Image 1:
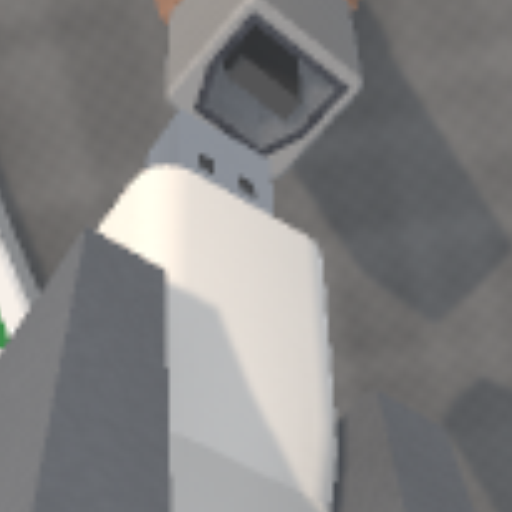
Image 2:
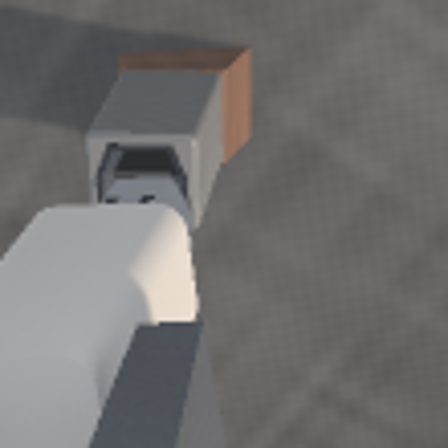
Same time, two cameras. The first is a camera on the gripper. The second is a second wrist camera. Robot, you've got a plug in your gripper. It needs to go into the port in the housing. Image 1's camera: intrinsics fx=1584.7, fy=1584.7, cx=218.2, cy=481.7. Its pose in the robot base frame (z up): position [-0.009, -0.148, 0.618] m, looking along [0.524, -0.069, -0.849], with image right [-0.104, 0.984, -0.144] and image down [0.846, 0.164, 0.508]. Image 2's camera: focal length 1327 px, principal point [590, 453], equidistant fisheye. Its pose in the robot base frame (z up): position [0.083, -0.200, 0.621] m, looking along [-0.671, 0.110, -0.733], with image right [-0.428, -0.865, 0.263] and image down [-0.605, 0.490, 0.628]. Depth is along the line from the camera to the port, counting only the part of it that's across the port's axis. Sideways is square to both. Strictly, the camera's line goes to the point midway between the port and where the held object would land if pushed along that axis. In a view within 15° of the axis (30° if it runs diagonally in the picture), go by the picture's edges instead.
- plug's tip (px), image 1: [199, 168]
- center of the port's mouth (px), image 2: [141, 183]
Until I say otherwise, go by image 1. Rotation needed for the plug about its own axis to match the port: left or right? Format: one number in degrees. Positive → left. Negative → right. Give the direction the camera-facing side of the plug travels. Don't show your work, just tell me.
-6
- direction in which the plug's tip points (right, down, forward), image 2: [-0.02, -0.56, 0.83]
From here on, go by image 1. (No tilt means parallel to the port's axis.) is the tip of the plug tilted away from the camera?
no
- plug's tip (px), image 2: [150, 211]
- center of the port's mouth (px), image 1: [264, 92]
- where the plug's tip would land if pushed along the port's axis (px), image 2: [173, 154]
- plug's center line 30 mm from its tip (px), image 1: [195, 435]
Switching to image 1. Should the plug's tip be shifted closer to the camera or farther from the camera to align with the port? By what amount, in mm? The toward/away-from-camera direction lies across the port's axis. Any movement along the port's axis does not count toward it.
closer, 0.4 mm
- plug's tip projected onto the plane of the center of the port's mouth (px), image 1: [200, 98]
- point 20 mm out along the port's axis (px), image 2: [99, 282]
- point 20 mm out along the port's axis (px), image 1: [270, 210]
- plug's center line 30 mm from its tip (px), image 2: [52, 368]
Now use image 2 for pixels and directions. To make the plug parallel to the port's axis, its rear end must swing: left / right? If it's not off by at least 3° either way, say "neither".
right
